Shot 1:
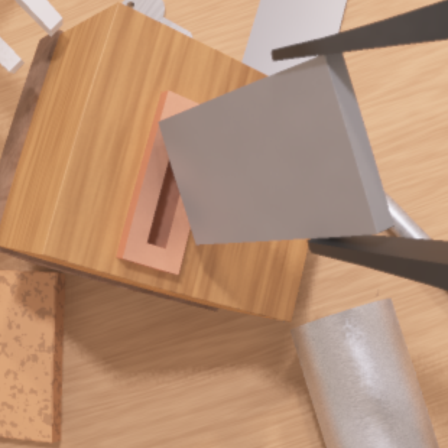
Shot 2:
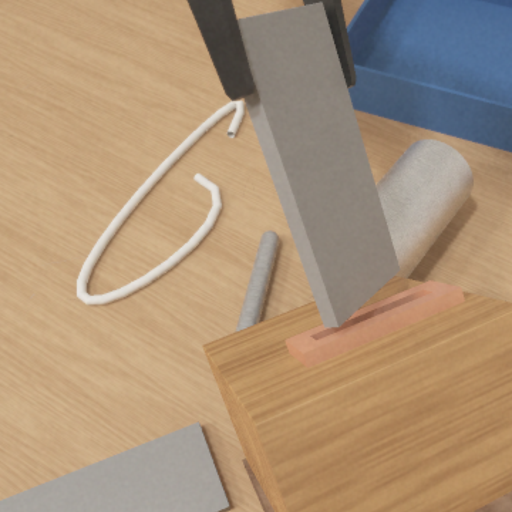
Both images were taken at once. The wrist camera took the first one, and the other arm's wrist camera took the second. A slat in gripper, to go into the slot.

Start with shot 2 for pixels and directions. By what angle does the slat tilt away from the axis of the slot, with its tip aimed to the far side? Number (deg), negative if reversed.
6
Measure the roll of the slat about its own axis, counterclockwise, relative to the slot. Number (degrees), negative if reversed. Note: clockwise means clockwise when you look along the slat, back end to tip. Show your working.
Across its tip, its midline runs from (358, 297) to (372, 297)
Matched to the slot, that would run from (361, 295) to (368, 299)
So it's rolled about 34° counterclockwise
Final answer: 34
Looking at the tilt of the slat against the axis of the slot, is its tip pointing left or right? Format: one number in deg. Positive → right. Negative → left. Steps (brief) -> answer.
Tip at (365, 297)
50 mm back along its center line: (310, 127)
If it were straight, that would be at (312, 126)
The difference has a component of 2.1 px left
At about 3.75 px/mm, that's 2.1 / 3.75 = 0.6 mm
Its back end leans asin(0.6 / 50) = 1° that way, so its tip points right
Final answer: 1
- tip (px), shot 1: (183, 181)
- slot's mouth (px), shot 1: (172, 182)
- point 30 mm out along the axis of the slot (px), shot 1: (230, 179)
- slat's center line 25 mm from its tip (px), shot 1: (226, 171)
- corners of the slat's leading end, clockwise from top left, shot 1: (157, 121), (172, 117), (209, 239), (195, 244)
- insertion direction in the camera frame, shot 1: [-0.61, 0.07, 0.79]
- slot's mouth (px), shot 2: (372, 313)
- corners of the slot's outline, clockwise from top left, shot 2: (309, 336), (422, 289), (433, 292), (316, 340)
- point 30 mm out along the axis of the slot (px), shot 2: (342, 215)
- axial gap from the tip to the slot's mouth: 5.3 mm
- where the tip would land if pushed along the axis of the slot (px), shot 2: (370, 314)
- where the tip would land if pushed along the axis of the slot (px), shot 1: (174, 181)
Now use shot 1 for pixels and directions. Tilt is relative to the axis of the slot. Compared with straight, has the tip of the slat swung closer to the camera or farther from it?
farther
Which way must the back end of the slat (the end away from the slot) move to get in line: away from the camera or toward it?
Away from the camera
